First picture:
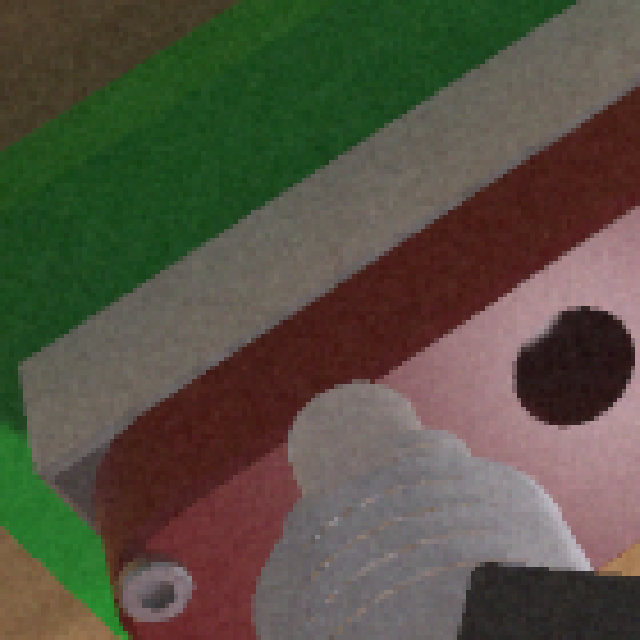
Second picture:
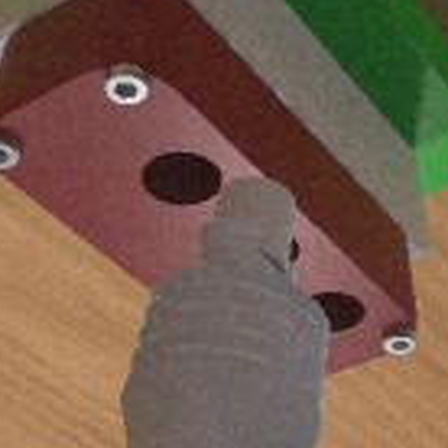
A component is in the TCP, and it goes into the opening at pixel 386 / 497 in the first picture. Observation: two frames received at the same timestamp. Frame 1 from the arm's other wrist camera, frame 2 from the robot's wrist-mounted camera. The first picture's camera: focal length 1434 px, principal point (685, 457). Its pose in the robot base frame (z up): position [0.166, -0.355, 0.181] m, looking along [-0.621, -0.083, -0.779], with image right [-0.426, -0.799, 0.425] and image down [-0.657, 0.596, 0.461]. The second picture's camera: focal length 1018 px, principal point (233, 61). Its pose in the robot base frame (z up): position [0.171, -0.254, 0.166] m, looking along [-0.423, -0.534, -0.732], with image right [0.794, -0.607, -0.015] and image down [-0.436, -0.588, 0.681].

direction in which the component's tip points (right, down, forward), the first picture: [-0.41, -0.58, 0.71]
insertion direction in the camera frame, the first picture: [-0.42, -0.46, 0.78]
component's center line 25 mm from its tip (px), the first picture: (438, 634)

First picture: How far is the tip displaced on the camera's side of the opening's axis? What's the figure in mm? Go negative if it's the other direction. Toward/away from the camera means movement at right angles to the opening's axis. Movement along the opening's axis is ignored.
12.7

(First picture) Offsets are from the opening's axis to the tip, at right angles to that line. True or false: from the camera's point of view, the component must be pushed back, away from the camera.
True
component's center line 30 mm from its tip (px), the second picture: (223, 395)
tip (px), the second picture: (257, 200)
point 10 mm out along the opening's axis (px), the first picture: (416, 551)
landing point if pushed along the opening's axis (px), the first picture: (328, 390)
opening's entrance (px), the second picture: (182, 179)
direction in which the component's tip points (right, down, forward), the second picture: [0.15, -0.68, 0.72]
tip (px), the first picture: (352, 435)
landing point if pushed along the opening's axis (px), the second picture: (257, 154)

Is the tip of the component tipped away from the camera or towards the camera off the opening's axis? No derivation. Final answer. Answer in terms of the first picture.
towards

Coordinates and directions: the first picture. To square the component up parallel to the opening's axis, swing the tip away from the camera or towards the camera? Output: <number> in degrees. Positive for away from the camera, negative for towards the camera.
7.3

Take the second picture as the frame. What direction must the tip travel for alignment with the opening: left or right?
left

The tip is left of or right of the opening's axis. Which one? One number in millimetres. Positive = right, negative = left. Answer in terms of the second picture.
11.1
